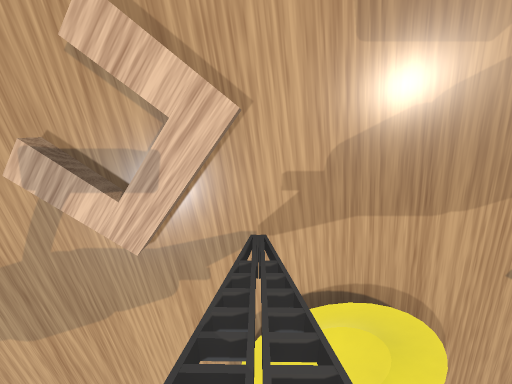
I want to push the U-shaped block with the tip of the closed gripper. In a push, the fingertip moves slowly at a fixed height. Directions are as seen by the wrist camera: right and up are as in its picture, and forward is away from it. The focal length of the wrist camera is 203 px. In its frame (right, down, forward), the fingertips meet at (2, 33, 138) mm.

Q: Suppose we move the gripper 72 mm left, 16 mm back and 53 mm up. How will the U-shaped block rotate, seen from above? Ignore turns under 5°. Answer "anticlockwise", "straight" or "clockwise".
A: straight
